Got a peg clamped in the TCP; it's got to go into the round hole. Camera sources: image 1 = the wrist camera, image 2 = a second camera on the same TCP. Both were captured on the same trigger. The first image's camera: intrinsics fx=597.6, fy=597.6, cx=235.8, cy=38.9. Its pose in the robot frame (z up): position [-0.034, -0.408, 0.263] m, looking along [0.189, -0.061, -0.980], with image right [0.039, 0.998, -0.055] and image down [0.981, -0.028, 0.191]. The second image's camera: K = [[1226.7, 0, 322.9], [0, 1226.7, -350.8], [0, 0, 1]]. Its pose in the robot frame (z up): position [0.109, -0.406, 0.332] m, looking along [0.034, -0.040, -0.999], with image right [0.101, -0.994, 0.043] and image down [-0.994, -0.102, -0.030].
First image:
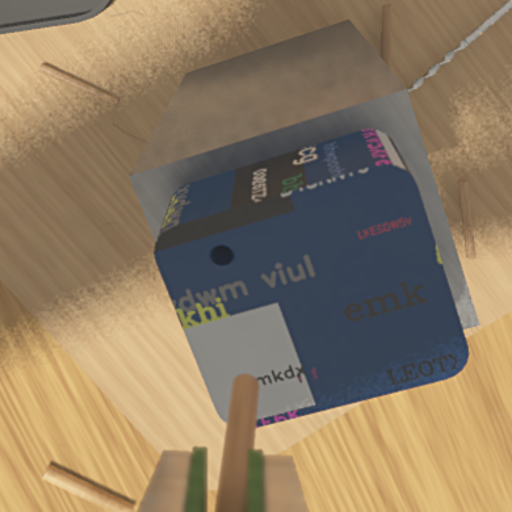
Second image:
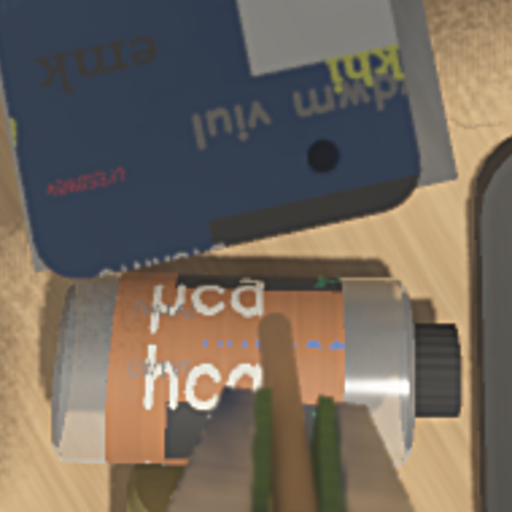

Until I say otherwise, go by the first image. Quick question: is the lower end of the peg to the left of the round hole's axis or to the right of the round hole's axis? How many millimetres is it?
6.5 mm right
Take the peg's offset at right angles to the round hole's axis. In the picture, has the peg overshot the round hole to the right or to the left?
It has overshot to the right.
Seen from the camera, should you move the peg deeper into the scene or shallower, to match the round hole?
Deeper
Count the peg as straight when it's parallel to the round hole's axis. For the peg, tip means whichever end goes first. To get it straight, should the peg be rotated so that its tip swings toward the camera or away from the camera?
Away from the camera
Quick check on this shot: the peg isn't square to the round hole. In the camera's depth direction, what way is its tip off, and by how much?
Toward the camera, 2°
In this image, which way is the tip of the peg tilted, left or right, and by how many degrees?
Right, 3 degrees
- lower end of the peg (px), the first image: [245, 385]
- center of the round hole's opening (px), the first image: [221, 256]
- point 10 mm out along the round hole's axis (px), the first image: [218, 283]
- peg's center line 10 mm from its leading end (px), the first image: [239, 444]
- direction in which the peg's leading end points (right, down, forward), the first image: [0.10, -0.22, 0.97]
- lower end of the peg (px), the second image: [274, 329]
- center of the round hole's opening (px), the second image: [323, 157]
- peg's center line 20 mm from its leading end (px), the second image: [285, 427]
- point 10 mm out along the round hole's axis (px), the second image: [326, 184]
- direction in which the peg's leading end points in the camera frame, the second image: [-0.10, 0.05, 0.99]
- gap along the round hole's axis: 42.5 mm
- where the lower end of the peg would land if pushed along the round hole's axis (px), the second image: [273, 183]
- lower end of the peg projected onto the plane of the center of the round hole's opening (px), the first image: [253, 238]
